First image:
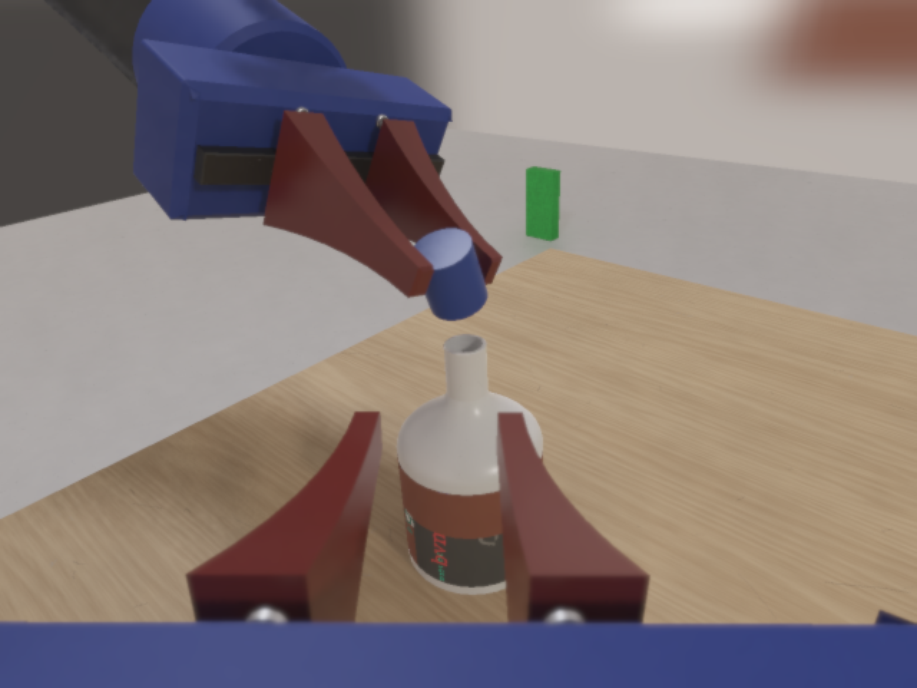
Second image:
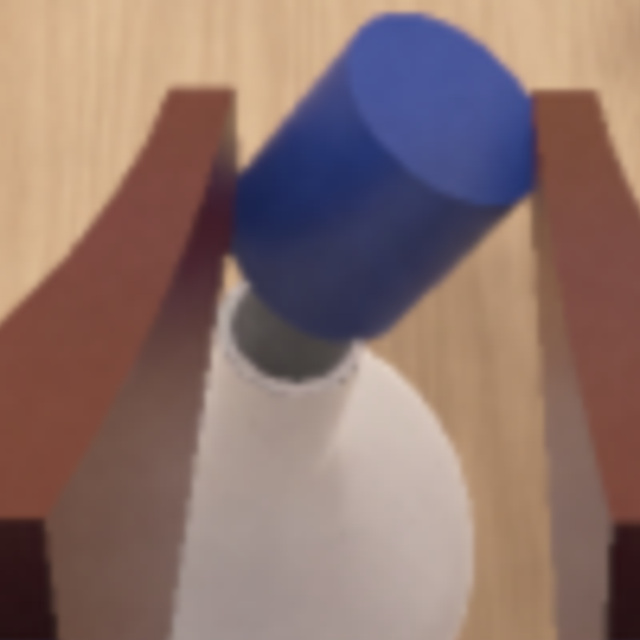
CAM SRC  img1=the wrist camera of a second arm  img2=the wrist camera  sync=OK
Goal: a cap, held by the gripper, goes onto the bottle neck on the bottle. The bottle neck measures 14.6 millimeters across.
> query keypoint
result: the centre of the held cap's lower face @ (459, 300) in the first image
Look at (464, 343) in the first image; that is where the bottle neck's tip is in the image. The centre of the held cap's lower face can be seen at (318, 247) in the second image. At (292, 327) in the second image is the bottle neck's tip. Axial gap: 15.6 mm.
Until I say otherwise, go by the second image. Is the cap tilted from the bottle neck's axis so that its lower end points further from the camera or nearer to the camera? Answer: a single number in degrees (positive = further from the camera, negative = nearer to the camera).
-6
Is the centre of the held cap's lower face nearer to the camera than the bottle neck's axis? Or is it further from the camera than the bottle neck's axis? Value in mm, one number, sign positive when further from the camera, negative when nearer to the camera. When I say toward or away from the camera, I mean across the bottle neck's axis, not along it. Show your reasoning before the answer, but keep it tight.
The second image: lower end at (318, 247), bottle neck at (292, 327)
The first image: lower end at (459, 300), bottle neck at (464, 343)
Let g be the gap along the axis, d the offset away from the second image's camera, and s the offset to the right in the second image
s ≈ 0.4 mm
In the second image it looks 7.3 mm out along the axis: 0.55 g + 0.83 d = 7.3
In the first image it looks 14.3 mm out along the axis: 0.88 g - 0.39 d - 0.27 s = 14.3
Solving: g = 15.7 mm, d = -1.6 mm
=> -1.6
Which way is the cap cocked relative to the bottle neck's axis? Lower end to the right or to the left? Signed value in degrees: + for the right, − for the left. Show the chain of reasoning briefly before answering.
Lower end at (318, 247)
20 mm back along its center line: (437, 117)
If it were straight, that would be at (357, 104)
The difference has a component of 81.9 px to the right
At about 12.12 px/mm, that's 81.9 / 12.12 = 6.8 mm
Its back end leans asin(6.8 / 20) = 20° that way, so its lower end points to the left
=> -20
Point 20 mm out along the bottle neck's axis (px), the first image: (462, 289)
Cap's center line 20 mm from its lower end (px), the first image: (442, 253)
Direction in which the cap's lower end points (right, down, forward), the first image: [0.25, 0.67, 0.70]
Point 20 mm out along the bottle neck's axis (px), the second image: (326, 202)
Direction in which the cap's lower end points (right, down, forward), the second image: [-0.54, 0.64, 0.54]
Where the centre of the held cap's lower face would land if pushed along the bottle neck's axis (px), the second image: (293, 342)
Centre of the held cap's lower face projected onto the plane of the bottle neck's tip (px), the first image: (461, 342)
